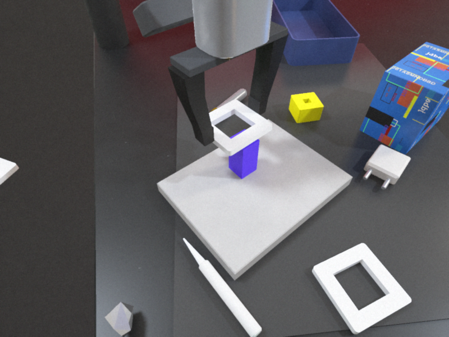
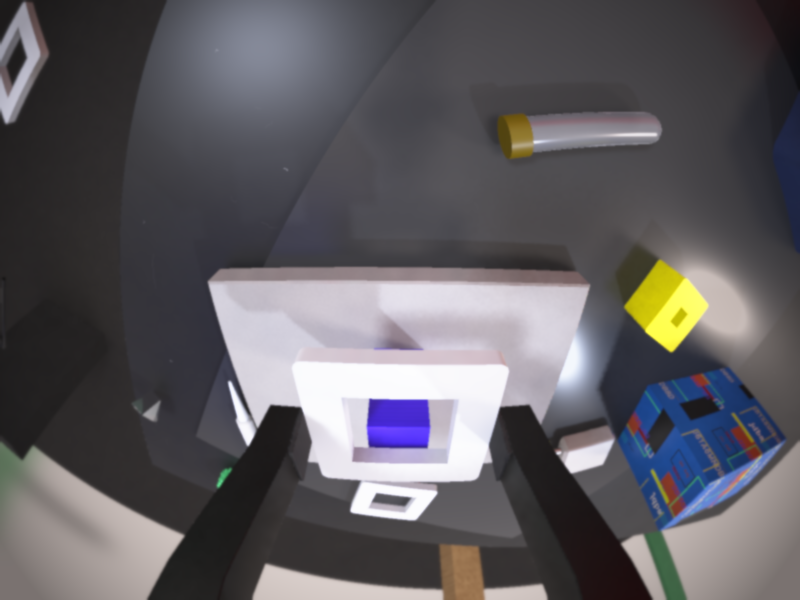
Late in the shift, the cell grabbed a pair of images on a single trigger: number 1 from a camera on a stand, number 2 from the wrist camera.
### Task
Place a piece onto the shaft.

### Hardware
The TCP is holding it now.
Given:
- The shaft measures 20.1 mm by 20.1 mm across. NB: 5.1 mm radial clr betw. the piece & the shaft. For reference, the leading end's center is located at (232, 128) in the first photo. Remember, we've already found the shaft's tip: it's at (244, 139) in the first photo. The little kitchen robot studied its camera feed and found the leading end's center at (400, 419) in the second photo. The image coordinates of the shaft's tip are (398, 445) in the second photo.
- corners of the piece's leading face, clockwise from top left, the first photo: (193, 126), (235, 104), (272, 129), (229, 157)
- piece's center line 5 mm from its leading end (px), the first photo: (232, 124)
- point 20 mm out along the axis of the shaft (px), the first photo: (244, 122)
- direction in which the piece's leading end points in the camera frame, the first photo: [0.04, 0.66, 0.75]
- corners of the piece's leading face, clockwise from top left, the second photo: (297, 346), (504, 349), (474, 465), (326, 462)
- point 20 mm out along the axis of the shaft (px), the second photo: (398, 497)
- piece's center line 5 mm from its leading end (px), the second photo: (399, 432)
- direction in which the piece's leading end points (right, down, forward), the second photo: [0.02, -0.49, 0.87]
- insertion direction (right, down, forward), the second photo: [0.00, -0.50, 0.87]
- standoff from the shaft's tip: 2.0 mm
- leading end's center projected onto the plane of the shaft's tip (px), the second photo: (400, 414)
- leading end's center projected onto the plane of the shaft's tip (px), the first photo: (232, 129)

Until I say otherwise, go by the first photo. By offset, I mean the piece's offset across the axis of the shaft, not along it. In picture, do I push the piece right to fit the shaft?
Yes

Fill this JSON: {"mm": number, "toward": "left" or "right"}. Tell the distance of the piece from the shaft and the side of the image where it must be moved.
{"mm": 10.8, "toward": "right"}

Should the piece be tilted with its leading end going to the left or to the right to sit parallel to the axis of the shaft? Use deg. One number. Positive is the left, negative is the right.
1

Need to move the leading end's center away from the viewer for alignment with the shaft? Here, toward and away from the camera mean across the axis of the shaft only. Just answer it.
no

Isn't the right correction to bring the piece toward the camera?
Yes
